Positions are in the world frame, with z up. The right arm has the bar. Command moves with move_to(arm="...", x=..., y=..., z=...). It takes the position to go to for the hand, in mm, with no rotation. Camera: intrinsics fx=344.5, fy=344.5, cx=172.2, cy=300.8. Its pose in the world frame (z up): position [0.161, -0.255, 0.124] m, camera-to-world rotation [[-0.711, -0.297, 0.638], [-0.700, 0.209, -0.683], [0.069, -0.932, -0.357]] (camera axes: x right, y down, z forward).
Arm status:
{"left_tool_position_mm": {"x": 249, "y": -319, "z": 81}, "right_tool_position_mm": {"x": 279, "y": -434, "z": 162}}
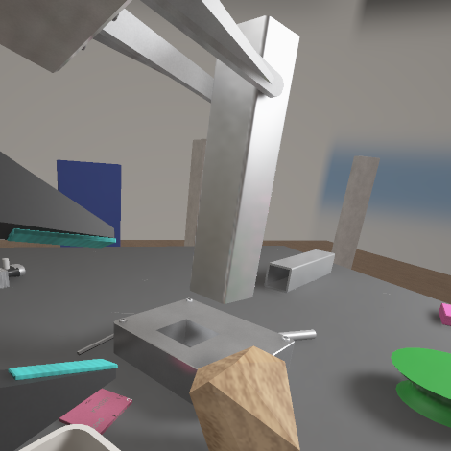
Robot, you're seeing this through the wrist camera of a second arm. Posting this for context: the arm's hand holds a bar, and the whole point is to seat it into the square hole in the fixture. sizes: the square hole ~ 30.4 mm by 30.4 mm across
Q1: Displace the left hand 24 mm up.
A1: move_to(arm="left", x=249, y=-319, z=105)
